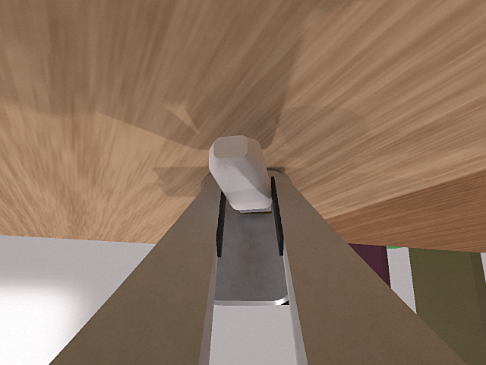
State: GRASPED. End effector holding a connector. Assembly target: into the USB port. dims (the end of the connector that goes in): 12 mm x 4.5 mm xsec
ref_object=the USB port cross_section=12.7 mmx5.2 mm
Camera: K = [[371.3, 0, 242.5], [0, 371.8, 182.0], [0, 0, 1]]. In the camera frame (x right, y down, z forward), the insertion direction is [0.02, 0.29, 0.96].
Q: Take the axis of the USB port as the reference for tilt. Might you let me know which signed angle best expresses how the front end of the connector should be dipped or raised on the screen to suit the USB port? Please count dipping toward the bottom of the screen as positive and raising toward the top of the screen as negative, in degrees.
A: -5°
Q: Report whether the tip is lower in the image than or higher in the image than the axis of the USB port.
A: lower
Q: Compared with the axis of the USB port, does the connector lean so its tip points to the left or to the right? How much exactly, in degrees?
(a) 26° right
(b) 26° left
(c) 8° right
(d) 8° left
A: c
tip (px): (255,206)
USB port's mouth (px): (255,207)
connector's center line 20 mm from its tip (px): (247,187)
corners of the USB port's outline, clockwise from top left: (239,200), (271,200), (271,213), (239,213)
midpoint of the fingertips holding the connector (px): (248,184)
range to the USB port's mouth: 14.8 cm
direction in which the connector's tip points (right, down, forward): [0.16, 0.37, 0.91]
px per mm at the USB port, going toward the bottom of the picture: 2.5
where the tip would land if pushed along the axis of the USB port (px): (255,210)
